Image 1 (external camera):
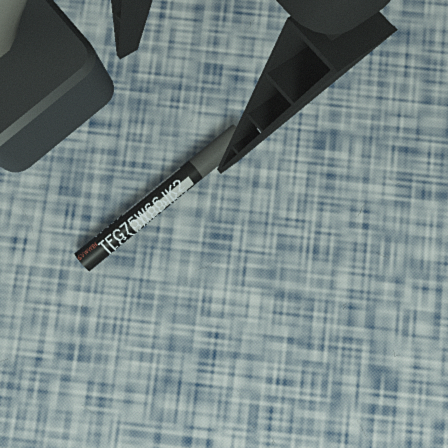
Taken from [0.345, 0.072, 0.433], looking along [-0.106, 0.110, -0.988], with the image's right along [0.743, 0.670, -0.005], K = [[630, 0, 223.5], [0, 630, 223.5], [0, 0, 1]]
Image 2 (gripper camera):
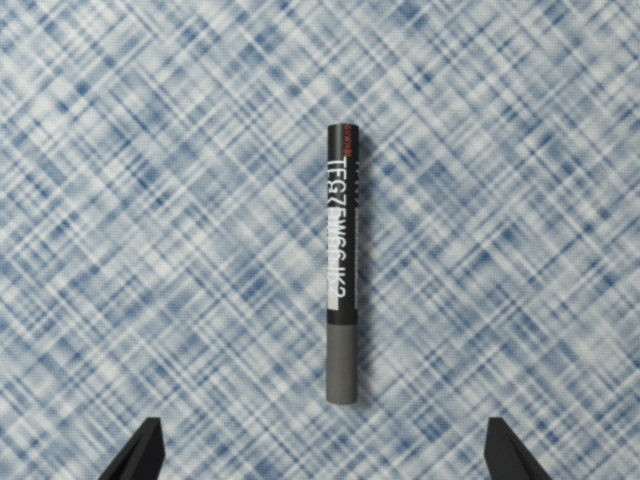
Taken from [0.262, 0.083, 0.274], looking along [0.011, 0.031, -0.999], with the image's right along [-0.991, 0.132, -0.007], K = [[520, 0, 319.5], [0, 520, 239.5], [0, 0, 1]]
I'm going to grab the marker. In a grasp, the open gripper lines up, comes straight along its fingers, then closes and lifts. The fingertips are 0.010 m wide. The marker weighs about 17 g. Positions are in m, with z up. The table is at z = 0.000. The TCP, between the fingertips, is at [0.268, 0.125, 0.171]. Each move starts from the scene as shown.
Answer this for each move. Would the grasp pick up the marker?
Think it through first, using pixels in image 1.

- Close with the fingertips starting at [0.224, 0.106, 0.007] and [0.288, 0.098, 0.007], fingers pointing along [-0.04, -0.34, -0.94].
Open fingertips: [130, 166] and [190, 236]
Their height above the table: 0.007 m
Way in: clear.
The fingers overlap it by 0.012 m from their tips.
Width at the pads: 0.015 m
Once gripped, the pads press on it head-on.
Weight: about 17 g
Center of mass: [162, 196]
The pads can hold that.
Answer: Yes

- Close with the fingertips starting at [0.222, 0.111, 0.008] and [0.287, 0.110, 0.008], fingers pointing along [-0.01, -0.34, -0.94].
Open fingertips: [133, 158] and [201, 221]
Their height above the table: 0.008 m
Way in: clear.
The fingers overlap it by 0.010 m from their tips.
Width at the pads: 0.016 m
Once gripped, the pads press on it about 10° from head-on.
Weight: about 17 g
Center of mass: [162, 196]
The pads can hold that.
Answer: Yes

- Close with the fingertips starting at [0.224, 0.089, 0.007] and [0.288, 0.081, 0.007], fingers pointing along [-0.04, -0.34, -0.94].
Open fingertips: [114, 183] and [174, 254]
Their height above the table: 0.007 m
Way in: clear.
The fingers overlap it by 0.012 m from their tips.
Width at the pads: 0.015 m
Once gripped, the pads press on it head-on.
Weight: about 17 g
Center of mass: [162, 196]
The pads can hold that.
Answer: Yes

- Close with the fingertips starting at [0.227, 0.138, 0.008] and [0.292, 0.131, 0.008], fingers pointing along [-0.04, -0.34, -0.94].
Open fingertips: [165, 135] and [226, 204]
Their height above the table: 0.008 m
Way in: clear.
The fingers overlap it by 0.010 m from their tips.
Width at the pads: 0.015 m
Once gripped, the pads press on it head-on.
Weight: about 17 g
Center of mass: [162, 196]
The pads can hold that.
Answer: Yes

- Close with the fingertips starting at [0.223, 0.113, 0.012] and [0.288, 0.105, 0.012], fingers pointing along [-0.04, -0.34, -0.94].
Open fingertips: [135, 157] and [197, 227]
Their height above the table: 0.012 m
Way in: clear.
The fingers overlap it by 0.006 m from their tips.
Width at the pads: 0.015 m
Once gripped, the pads press on it about 15° from head-on.
Weight: about 17 g
Center of mass: [162, 196]
The pads can hold that.
Answer: Yes
